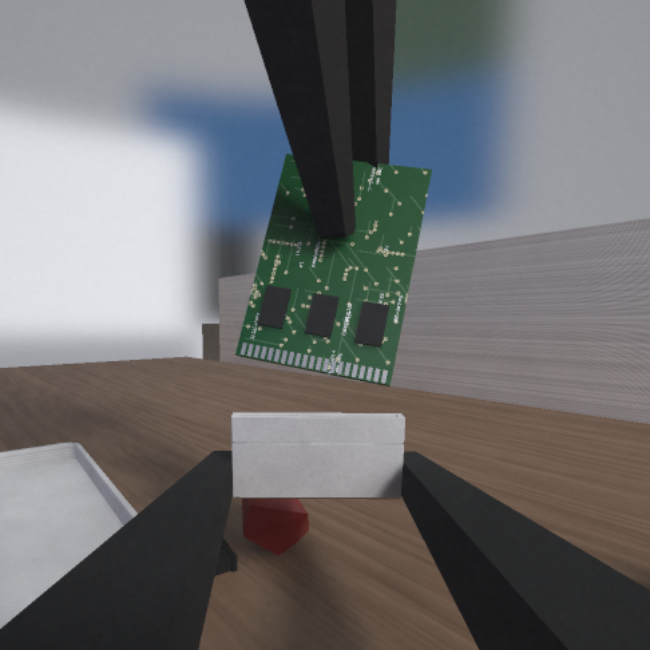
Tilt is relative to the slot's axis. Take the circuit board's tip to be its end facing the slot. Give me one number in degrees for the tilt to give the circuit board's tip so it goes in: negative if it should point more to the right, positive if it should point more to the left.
-12°
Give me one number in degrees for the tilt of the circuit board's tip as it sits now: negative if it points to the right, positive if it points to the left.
+12°
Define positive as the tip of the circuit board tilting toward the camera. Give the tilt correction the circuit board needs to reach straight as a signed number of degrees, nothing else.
-19
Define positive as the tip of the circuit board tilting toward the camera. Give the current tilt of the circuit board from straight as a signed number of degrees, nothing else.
19
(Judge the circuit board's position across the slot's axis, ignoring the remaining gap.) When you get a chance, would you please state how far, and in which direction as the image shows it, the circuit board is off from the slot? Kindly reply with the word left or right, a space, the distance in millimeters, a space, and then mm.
left 2.2 mm
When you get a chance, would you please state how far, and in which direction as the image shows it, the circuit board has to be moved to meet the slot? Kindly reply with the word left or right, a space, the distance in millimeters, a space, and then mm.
right 2.2 mm
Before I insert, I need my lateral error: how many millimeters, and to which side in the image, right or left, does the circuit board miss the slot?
2.2 mm, left
